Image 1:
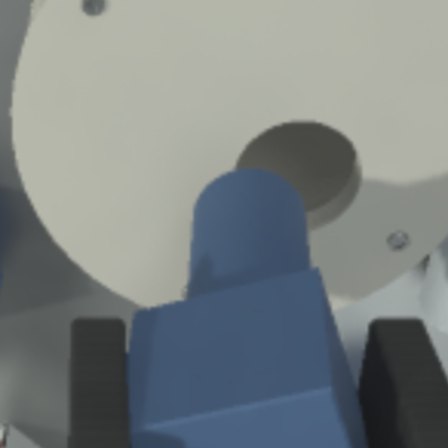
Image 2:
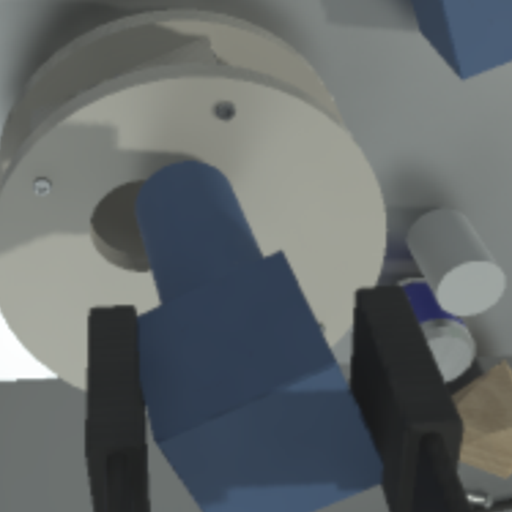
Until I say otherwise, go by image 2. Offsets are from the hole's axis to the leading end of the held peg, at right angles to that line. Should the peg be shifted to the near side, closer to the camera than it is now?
No
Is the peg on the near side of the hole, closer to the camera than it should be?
Yes
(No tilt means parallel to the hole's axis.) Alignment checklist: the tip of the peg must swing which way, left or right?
right
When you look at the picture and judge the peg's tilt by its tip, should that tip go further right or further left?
The tip should go further right.
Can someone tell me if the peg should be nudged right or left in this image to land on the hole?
It should be nudged left.
